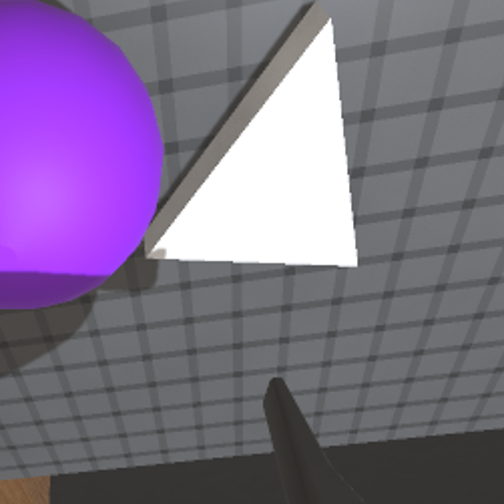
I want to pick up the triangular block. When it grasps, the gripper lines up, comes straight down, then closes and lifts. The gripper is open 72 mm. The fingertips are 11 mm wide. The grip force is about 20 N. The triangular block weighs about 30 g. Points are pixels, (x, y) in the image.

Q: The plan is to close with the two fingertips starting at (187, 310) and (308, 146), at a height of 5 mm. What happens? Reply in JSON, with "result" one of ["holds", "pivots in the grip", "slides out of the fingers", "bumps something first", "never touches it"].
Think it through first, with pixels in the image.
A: Way in: a finger hits the triangular block at (305, 151).
Answer: {"result": "bumps something first"}
